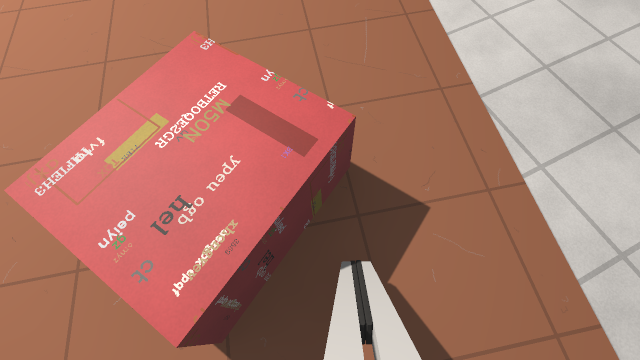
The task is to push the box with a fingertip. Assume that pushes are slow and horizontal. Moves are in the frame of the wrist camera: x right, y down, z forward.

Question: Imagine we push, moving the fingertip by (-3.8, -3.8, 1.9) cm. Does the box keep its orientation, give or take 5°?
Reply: No.
